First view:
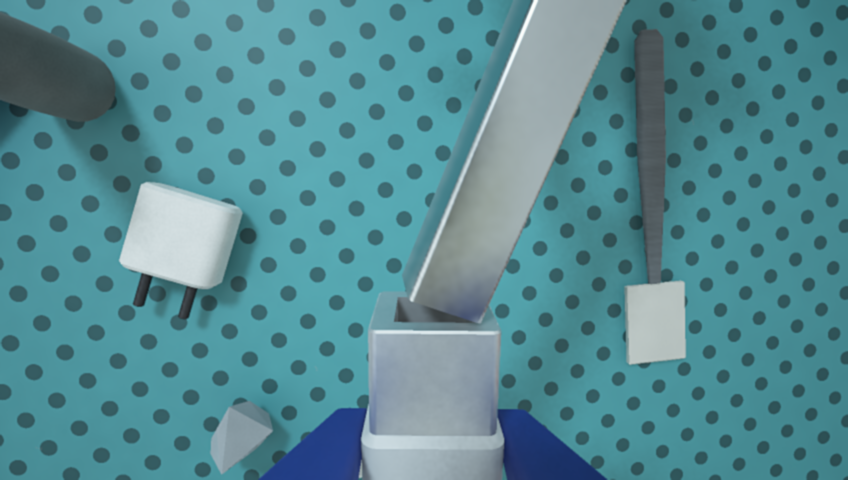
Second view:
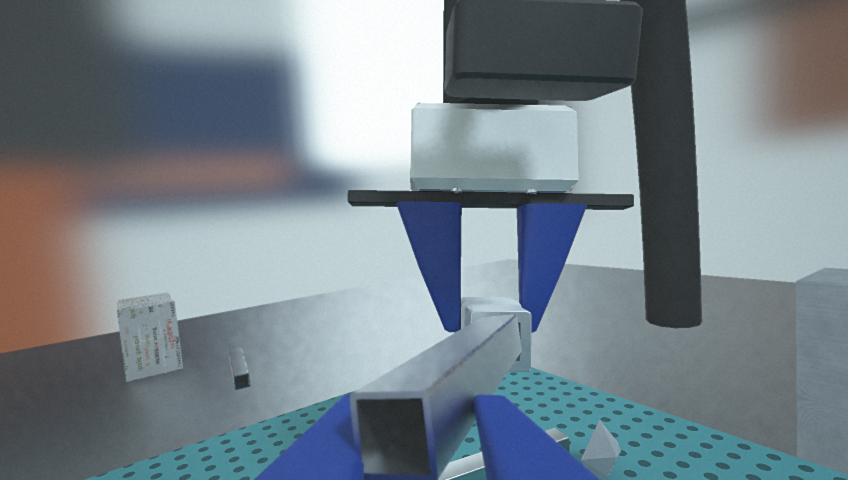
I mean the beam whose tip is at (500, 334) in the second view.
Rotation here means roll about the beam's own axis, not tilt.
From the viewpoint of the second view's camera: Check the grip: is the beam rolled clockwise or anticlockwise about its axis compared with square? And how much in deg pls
anticlockwise, 8 degrees
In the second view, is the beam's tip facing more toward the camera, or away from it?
away
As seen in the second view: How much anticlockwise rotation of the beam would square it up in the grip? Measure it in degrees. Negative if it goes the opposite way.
-8
